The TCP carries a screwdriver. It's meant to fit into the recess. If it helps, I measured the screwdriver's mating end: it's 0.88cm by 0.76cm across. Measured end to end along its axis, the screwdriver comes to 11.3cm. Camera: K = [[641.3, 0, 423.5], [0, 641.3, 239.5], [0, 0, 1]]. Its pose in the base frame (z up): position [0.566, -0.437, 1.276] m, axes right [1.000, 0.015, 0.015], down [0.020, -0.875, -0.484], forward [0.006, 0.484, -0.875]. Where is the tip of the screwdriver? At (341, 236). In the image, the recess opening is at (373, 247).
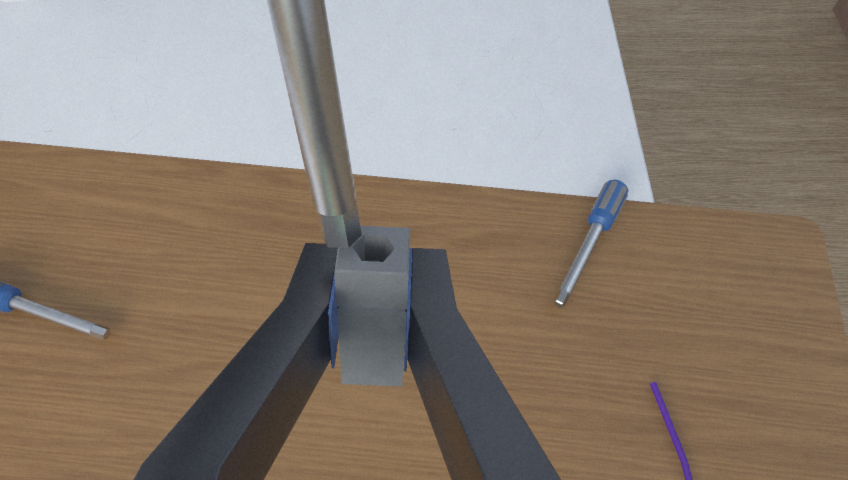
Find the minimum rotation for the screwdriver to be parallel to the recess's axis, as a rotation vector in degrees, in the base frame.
[0, 6, -2]
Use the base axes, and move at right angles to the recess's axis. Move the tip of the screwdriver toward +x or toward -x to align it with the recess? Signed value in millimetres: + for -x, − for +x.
-7
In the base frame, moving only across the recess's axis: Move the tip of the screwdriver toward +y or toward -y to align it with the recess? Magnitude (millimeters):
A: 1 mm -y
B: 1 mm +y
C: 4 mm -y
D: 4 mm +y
A
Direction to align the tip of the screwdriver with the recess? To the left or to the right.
Right
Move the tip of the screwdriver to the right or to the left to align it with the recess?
Right
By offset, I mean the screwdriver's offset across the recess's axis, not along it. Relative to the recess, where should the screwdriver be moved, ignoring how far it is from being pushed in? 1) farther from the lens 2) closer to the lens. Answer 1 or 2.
2
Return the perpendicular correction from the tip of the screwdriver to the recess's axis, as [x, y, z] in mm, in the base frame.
[6.9, -1.4, 0.1]
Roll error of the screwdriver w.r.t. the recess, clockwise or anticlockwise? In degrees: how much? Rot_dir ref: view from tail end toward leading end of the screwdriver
Clockwise, 4°
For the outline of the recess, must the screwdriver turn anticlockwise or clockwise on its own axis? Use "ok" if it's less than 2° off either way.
Anticlockwise
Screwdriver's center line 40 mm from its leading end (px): (308, 67)
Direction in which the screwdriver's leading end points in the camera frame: [0.05, 0.71, 0.71]
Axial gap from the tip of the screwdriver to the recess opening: 2 mm
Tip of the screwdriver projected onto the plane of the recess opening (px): (341, 241)
